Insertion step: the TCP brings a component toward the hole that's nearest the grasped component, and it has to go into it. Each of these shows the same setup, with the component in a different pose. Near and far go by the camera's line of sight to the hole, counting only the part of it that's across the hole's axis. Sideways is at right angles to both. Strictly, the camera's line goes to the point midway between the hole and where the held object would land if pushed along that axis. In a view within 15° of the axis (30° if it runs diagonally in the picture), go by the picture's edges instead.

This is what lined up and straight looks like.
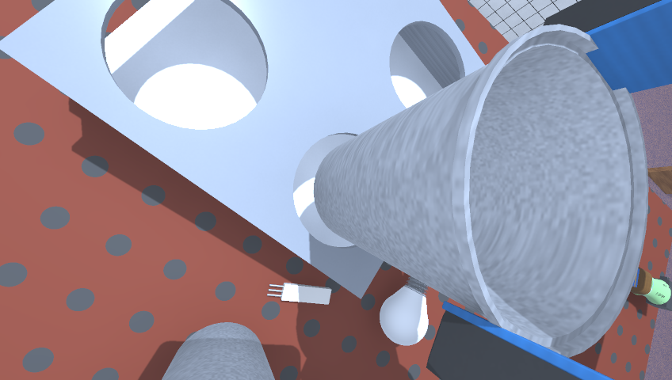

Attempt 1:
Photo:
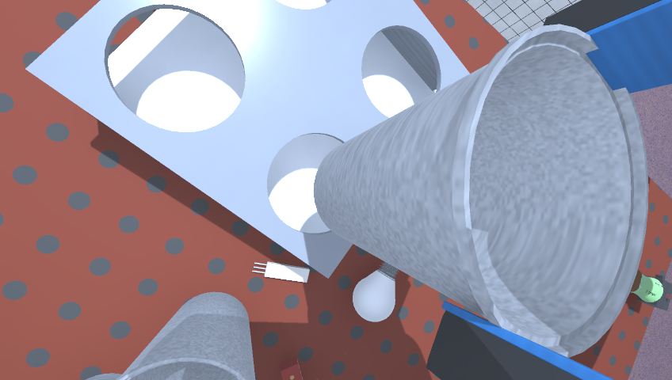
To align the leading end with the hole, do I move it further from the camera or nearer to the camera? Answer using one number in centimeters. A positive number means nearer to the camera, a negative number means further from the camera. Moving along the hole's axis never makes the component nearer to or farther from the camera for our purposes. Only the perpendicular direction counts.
+0.95
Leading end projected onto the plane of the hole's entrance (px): (335, 186)

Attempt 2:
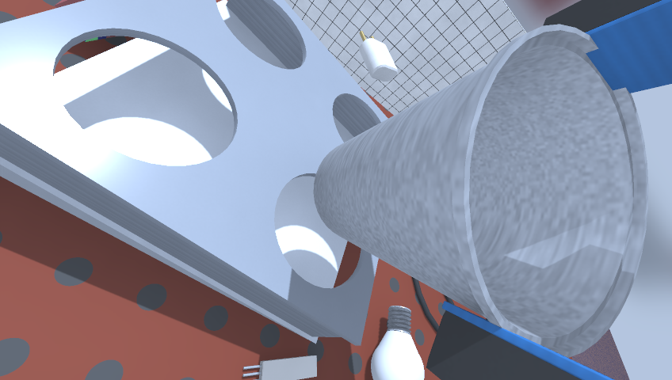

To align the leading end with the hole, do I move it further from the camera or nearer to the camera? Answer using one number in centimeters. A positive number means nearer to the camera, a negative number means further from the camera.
+0.73
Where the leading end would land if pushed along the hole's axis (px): (328, 206)

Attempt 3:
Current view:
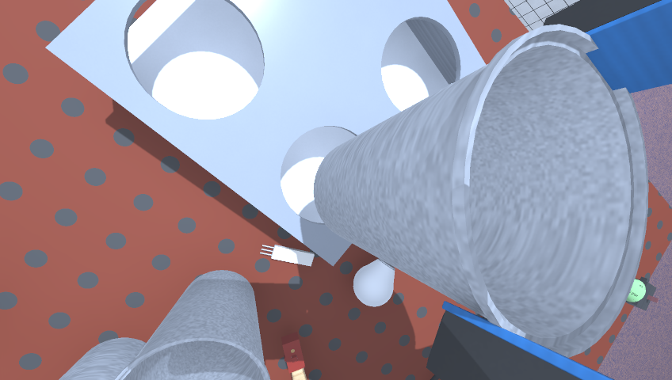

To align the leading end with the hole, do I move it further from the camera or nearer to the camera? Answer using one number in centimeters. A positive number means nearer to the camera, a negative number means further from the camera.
+0.30
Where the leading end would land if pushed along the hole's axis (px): (334, 180)

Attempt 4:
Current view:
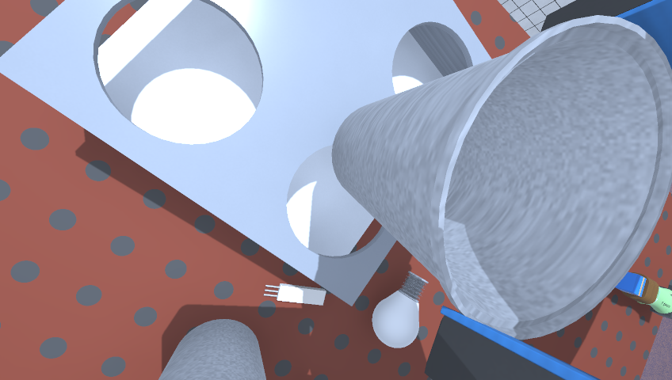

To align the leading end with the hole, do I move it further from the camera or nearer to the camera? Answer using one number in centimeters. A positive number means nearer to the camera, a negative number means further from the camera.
+0.93
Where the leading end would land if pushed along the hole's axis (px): (366, 154)

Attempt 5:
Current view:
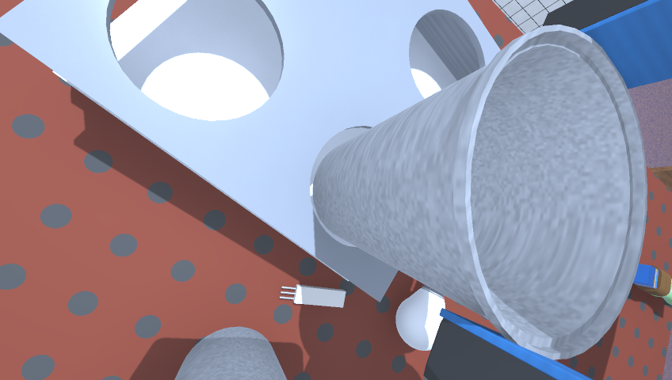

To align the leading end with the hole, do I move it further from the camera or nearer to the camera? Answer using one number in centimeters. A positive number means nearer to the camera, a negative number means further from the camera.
-0.47
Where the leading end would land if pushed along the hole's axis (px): (358, 191)

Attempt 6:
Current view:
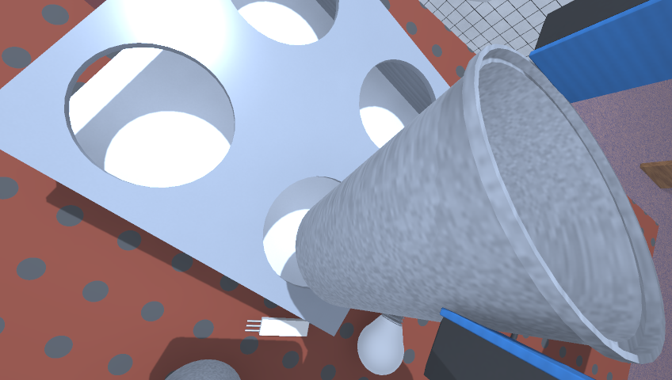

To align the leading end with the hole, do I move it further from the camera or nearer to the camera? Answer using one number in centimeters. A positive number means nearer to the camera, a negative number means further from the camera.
+0.26
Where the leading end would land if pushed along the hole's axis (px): (322, 239)
